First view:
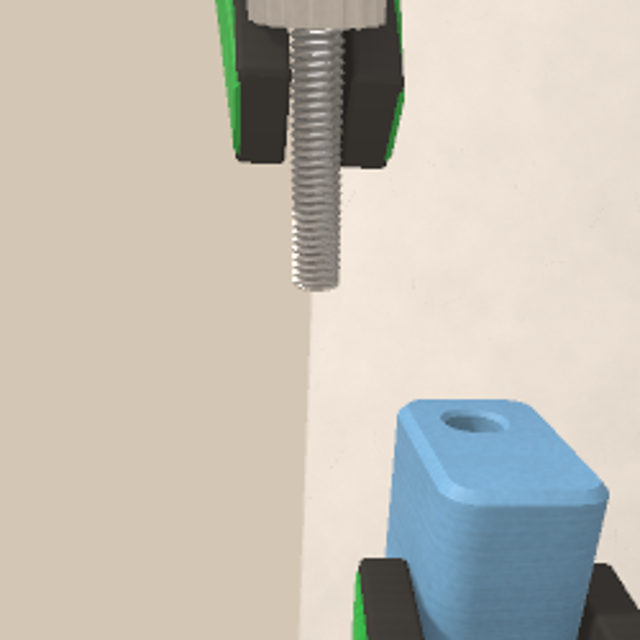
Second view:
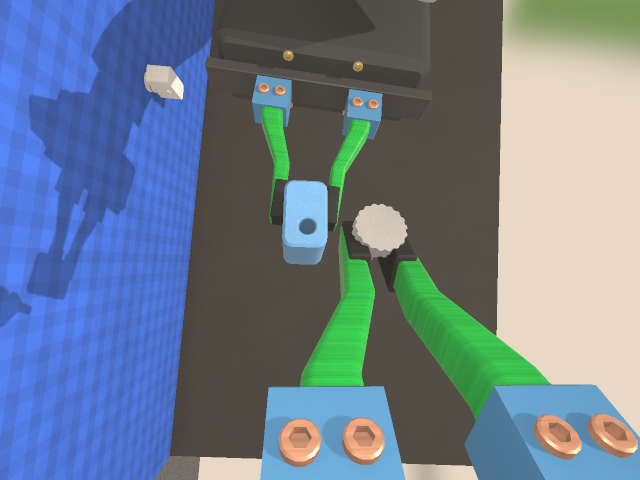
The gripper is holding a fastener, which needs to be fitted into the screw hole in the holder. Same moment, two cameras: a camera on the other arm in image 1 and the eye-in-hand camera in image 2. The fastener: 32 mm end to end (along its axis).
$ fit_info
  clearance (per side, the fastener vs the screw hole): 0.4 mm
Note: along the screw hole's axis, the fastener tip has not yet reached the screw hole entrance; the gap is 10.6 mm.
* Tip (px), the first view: [316, 283]
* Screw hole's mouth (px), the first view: [475, 420]
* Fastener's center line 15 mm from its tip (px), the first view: [316, 152]
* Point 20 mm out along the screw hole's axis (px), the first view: [500, 234]
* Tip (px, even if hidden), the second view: [355, 269]
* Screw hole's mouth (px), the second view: [307, 225]
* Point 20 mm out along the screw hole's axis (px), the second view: [309, 204]
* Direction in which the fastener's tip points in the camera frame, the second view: [-0.15, 0.46, 0.88]
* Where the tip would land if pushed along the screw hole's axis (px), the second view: [349, 276]
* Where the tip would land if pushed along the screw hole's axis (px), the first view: [313, 367]

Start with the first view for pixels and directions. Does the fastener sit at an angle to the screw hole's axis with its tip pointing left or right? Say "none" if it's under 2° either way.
none

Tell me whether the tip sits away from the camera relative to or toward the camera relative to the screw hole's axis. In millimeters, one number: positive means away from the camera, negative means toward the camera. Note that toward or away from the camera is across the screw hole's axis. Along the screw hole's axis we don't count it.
16

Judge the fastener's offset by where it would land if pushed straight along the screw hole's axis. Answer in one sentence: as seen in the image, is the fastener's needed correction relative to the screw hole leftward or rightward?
Its needed correction is rightward.

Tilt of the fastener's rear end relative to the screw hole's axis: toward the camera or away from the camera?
Toward

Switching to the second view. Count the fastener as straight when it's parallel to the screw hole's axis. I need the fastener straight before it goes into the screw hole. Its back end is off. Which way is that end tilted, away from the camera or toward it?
Away from the camera.

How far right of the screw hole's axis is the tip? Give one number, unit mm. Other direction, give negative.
22

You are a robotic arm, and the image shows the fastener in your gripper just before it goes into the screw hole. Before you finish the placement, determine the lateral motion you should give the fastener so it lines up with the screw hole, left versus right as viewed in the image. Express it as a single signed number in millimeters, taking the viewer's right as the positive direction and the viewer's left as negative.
-22 mm
